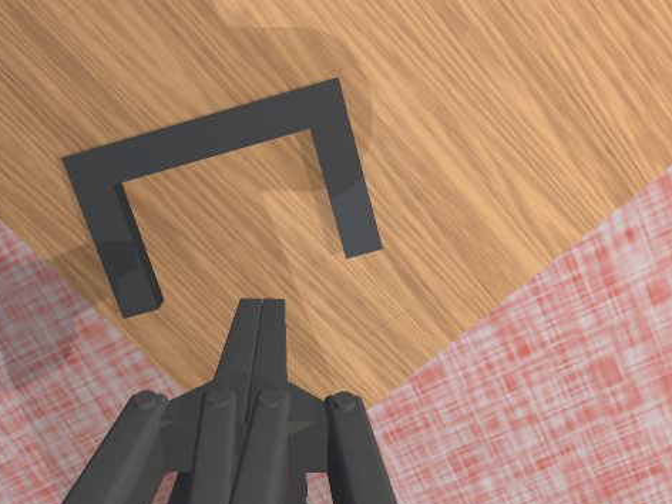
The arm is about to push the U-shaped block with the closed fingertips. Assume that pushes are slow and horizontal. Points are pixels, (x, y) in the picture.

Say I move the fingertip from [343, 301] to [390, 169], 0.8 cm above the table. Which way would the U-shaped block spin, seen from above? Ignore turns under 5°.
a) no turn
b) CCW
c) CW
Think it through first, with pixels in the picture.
In the picture, it goes mostly up.
The center of mass is at [219, 178].
The push's line passes right of the center of mass.
Pushing up, right of the center of mass, turns it counterclockwise.
Answer: b
